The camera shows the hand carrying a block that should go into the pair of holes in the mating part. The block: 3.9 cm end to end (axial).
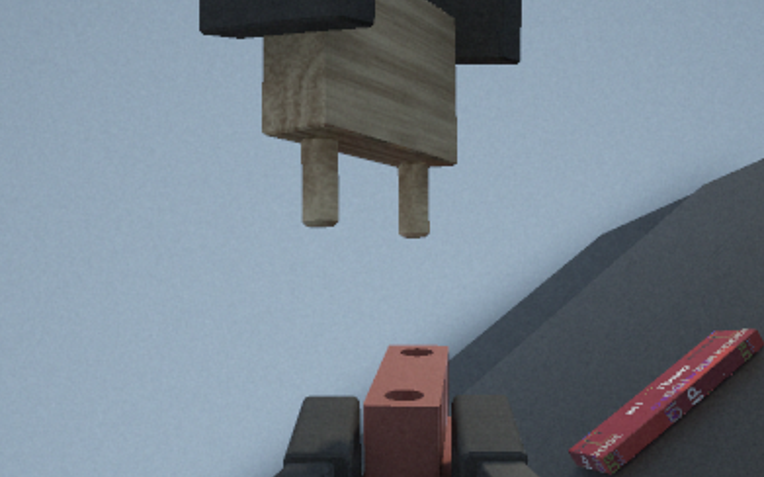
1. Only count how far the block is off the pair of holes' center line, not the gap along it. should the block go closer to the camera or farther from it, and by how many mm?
farther from the camera, 9 mm
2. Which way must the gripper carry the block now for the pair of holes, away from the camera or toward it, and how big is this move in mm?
Away from the camera, 9 mm.
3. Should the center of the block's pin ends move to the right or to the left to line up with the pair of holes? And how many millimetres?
6 mm right
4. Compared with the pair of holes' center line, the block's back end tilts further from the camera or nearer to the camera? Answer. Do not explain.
further
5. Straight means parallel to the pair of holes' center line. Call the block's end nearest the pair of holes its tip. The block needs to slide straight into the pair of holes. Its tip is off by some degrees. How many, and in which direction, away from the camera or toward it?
10 degrees, toward the camera.
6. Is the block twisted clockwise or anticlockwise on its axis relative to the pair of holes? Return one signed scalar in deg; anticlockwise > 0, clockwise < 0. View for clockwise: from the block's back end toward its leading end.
-23
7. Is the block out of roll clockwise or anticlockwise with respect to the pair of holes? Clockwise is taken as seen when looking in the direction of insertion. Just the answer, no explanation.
clockwise
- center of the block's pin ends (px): (371, 232)
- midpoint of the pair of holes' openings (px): (411, 371)
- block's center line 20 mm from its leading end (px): (370, 101)
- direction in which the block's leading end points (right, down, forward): [0.01, 0.99, 0.17]
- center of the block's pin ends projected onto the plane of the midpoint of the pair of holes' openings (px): (373, 387)
